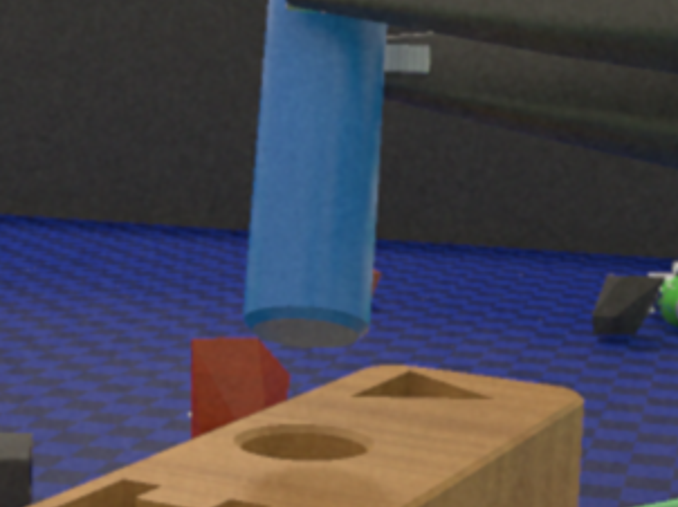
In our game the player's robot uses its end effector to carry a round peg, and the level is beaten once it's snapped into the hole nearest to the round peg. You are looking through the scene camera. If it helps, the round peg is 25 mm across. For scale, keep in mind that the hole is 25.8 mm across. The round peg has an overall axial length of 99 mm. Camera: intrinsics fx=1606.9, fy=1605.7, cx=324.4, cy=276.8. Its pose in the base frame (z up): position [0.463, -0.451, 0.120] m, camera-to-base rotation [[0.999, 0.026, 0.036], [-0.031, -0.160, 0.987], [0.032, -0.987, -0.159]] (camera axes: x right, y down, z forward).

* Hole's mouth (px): [304, 441]
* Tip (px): [305, 333]
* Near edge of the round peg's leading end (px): [307, 319]
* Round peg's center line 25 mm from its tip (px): [313, 214]
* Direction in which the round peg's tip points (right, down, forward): [-0.06, 0.95, -0.30]
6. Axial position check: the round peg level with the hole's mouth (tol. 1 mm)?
No
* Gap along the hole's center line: 24 mm
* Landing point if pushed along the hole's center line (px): [302, 449]
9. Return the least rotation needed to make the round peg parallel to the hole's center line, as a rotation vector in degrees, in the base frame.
[27, -3, 0]
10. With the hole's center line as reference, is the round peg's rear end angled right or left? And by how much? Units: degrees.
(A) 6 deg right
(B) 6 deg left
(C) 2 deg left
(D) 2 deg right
D
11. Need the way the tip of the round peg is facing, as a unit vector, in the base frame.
[-0.05, -0.45, -0.89]
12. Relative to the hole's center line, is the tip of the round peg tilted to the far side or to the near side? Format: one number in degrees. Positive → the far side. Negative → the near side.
-27
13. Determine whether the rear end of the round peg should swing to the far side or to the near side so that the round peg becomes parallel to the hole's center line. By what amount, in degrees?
27 deg to the near side
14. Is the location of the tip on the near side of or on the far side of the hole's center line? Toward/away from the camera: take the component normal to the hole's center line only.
Near side
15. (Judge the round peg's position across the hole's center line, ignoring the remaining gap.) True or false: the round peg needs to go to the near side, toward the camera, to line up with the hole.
False
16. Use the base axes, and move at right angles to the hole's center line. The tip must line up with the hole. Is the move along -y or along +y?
+y
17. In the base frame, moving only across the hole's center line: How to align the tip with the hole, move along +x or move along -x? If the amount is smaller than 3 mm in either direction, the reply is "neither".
neither
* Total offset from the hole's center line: 6 mm
